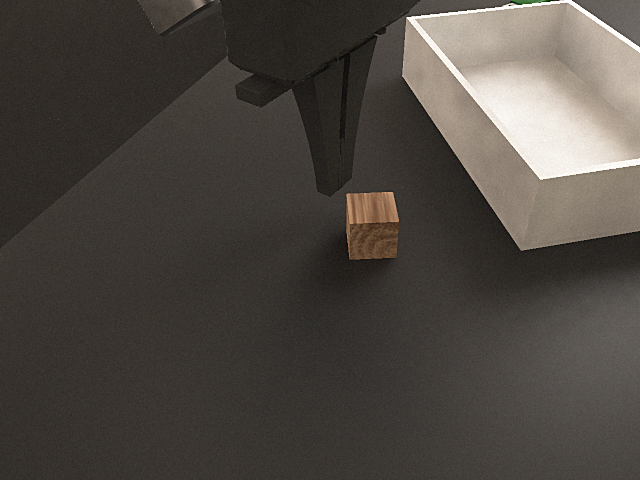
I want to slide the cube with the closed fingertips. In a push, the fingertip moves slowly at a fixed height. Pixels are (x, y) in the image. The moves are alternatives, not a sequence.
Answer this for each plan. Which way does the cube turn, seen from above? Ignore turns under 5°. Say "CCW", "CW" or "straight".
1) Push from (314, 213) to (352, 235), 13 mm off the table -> CCW
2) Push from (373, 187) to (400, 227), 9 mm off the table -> CW
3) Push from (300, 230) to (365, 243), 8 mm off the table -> CCW
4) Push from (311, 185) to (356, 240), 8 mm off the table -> CCW
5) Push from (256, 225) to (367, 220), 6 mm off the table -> CW
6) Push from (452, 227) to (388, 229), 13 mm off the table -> CW
